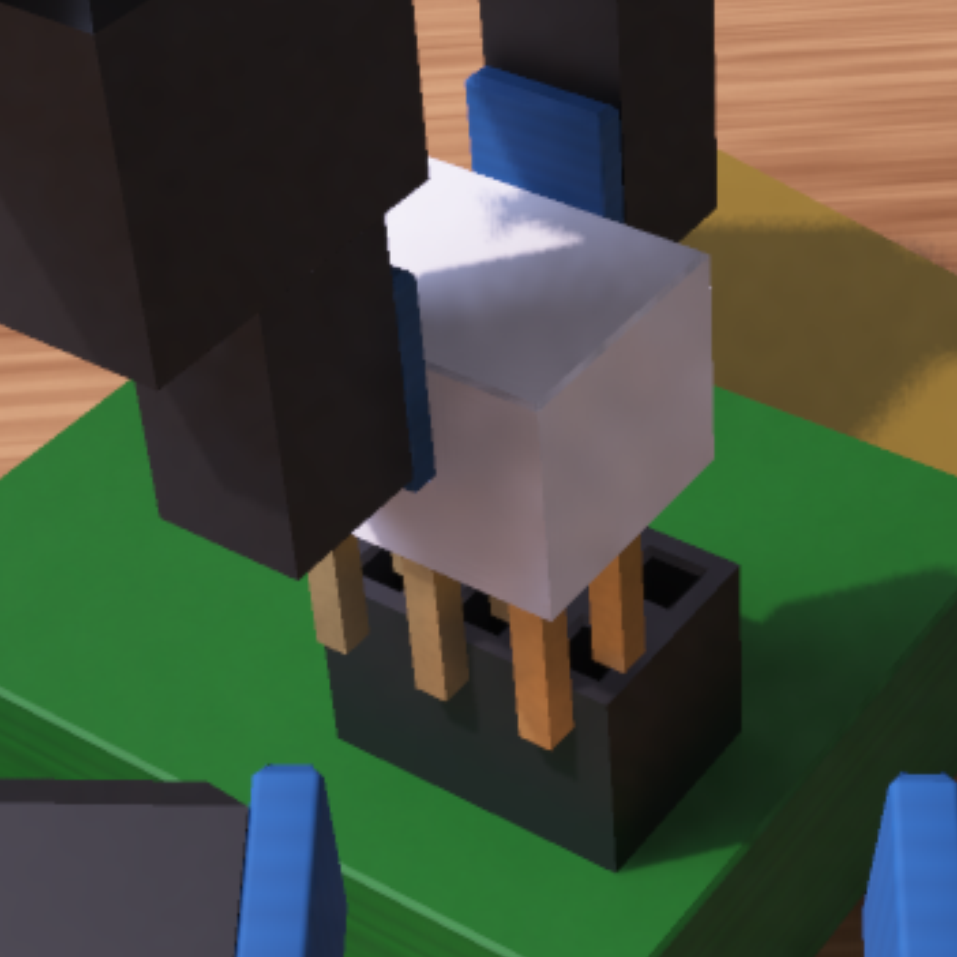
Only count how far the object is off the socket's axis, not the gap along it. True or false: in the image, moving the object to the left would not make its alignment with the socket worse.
False
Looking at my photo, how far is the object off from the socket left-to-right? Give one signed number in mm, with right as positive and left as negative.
-3.4 mm
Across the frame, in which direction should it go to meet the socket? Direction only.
right
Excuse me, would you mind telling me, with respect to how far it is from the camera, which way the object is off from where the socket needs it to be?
Too near the camera
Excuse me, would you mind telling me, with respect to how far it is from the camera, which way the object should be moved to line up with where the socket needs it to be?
Farther from the camera
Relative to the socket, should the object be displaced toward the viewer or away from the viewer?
Away from the viewer
